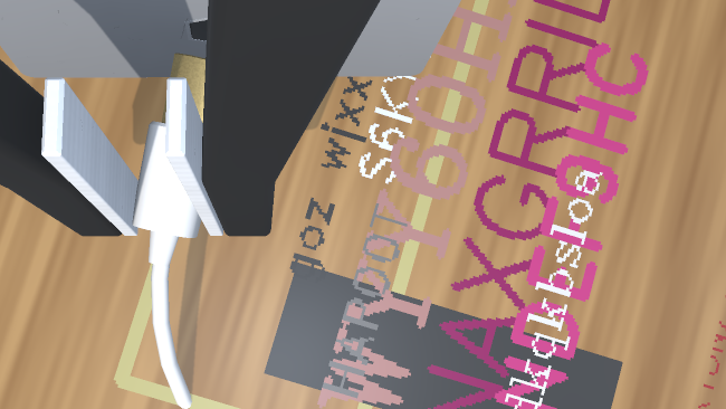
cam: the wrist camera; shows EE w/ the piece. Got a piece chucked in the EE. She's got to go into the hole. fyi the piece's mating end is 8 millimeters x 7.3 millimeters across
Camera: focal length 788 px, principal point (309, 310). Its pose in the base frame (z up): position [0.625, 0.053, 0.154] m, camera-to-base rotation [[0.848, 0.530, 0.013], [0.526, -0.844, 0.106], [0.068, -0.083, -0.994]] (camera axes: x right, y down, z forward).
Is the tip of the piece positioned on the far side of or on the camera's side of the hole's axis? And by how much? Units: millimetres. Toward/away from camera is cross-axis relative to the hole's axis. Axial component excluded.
1 mm to the far side
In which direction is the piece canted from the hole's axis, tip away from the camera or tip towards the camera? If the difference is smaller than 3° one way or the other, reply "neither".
Towards
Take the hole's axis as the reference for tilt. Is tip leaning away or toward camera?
toward
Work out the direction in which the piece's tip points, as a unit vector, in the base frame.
[-0.33, 0.91, 0.23]
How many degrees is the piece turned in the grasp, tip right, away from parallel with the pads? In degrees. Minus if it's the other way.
13
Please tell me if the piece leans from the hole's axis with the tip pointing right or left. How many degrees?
13° right
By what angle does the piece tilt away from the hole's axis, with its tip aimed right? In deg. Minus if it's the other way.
13
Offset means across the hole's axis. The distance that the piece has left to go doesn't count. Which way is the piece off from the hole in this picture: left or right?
left
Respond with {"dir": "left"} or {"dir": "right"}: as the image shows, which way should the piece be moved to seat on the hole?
{"dir": "right"}
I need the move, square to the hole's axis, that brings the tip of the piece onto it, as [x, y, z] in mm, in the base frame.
[2.3, 1.6, 0.5]
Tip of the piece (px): (198, 60)
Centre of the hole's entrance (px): (214, 30)
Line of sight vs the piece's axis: 82°
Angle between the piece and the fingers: 105°
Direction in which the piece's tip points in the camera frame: [0.22, -0.97, -0.14]
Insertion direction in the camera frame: [-0.03, -1.00, 0.08]
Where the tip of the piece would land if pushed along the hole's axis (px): (198, 32)
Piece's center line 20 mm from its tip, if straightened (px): (200, 174)
